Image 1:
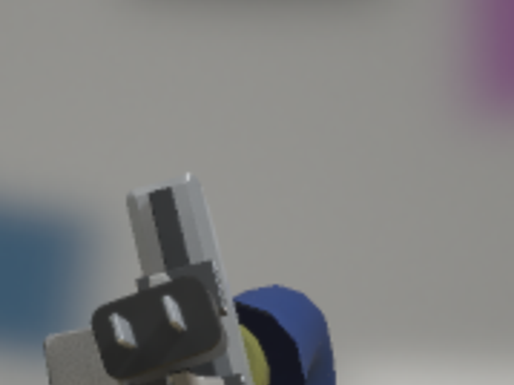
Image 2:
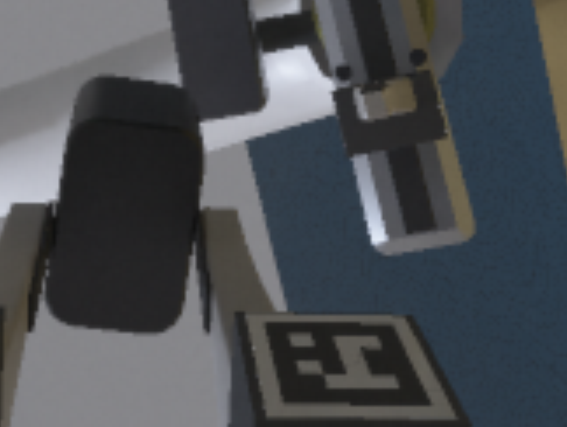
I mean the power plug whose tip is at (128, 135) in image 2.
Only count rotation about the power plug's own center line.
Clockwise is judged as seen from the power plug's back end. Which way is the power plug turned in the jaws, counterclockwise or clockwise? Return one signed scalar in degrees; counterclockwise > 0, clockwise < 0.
-6
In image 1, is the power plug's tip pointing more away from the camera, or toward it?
Toward
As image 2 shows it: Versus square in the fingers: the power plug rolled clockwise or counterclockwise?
Clockwise
